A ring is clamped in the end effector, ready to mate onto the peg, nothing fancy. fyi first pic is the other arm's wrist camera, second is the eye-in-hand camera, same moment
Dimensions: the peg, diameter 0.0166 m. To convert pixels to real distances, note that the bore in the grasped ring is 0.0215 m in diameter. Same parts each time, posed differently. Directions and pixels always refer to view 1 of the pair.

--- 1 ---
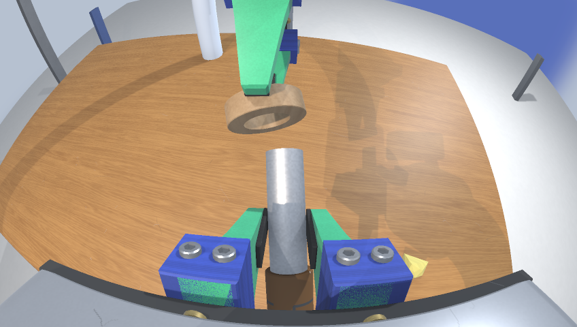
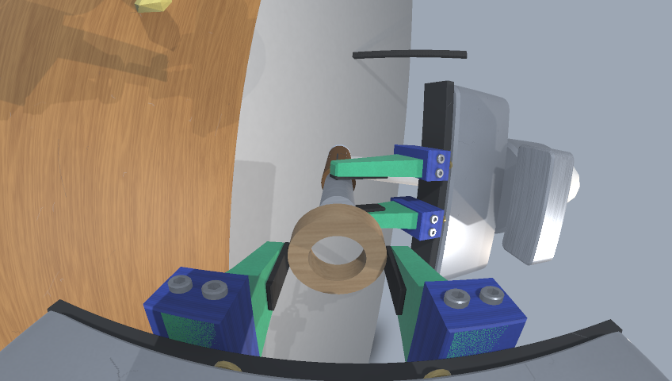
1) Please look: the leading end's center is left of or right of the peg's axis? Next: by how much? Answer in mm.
left, 7.3 mm
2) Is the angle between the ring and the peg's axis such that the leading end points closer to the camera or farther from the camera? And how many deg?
0 degrees
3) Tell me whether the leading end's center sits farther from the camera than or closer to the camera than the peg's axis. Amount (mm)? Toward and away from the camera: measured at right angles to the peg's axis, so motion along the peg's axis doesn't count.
closer, 0.2 mm
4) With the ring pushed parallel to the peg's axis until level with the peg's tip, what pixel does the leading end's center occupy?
[267, 152]
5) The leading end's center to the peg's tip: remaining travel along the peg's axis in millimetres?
14.2 mm

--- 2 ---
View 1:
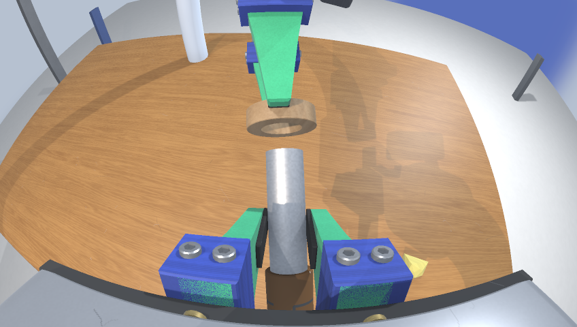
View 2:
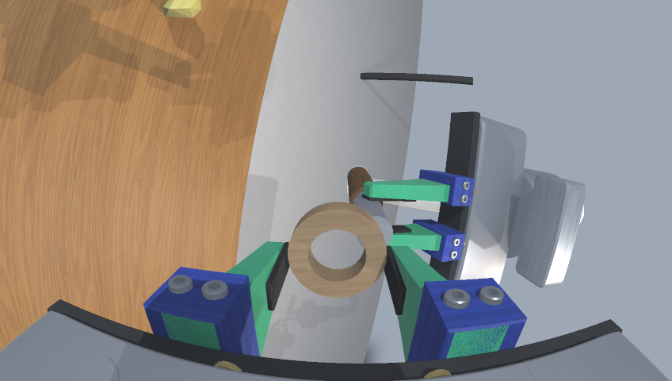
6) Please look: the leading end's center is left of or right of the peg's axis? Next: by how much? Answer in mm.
left, 0.9 mm
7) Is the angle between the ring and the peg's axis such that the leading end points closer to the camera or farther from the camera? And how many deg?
farther, 1 degree
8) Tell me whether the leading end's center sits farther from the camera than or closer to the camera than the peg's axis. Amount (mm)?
farther, 16.5 mm
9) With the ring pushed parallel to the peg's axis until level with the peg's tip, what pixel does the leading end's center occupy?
[282, 157]
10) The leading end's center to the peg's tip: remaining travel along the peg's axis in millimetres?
15.4 mm

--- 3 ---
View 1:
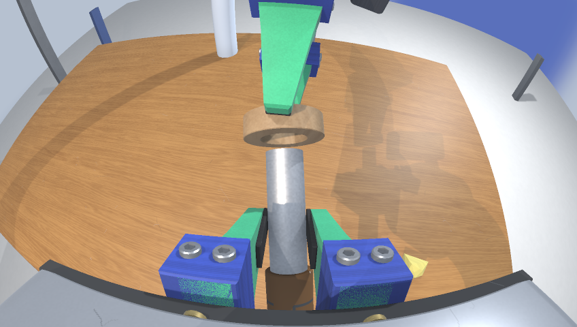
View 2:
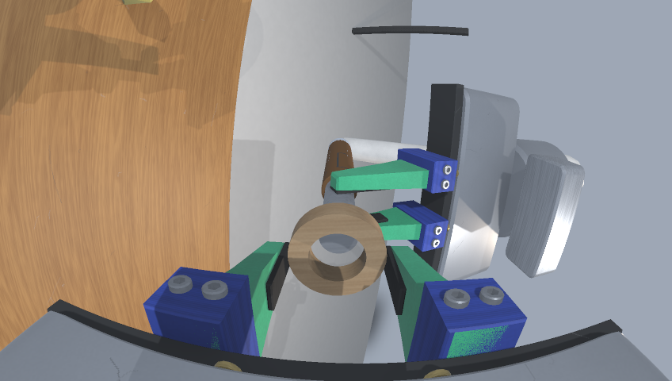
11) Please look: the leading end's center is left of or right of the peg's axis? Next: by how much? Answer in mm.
0.0 mm
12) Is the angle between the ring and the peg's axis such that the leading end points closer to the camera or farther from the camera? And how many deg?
0 degrees
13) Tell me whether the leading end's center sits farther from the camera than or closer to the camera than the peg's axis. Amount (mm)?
farther, 0.4 mm
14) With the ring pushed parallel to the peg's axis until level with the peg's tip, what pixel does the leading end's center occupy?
[284, 152]
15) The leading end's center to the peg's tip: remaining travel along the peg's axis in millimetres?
5.9 mm

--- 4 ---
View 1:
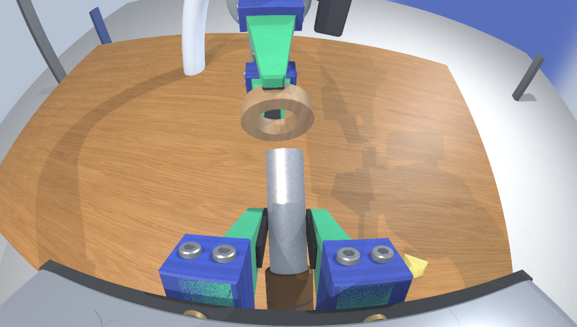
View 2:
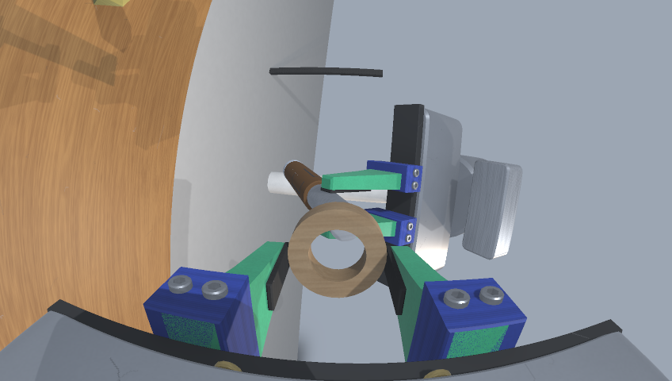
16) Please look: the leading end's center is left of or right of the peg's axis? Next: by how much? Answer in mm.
left, 2.8 mm
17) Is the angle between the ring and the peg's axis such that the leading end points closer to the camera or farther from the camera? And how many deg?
closer, 18 degrees
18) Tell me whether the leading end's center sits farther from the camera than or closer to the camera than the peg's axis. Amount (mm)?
farther, 9.7 mm
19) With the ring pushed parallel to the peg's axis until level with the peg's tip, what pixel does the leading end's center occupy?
[278, 155]
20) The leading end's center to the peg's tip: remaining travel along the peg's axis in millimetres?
16.7 mm

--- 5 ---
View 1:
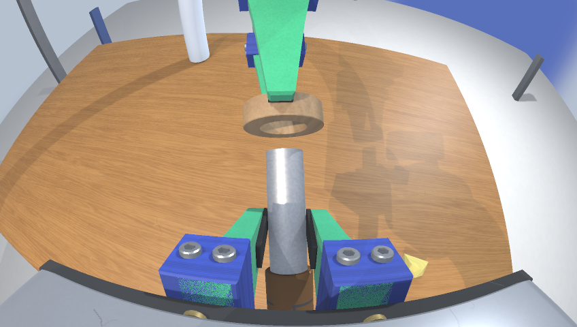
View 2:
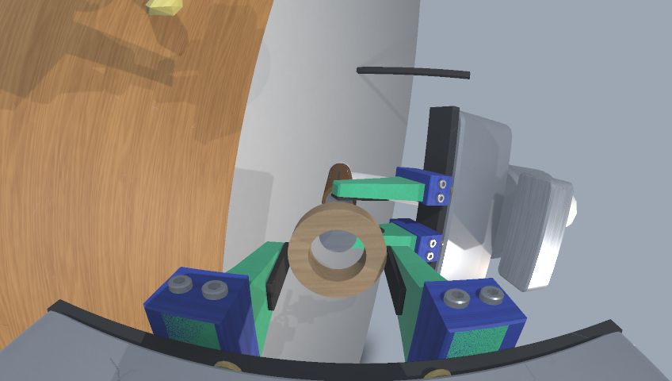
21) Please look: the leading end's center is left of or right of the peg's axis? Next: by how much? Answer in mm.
0.0 mm
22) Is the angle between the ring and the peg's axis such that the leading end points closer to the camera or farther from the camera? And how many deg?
0 degrees
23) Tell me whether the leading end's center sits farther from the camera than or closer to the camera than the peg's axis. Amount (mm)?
0.0 mm
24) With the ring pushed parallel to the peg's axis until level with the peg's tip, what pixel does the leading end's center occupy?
[284, 151]
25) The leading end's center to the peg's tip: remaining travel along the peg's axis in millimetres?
11.0 mm
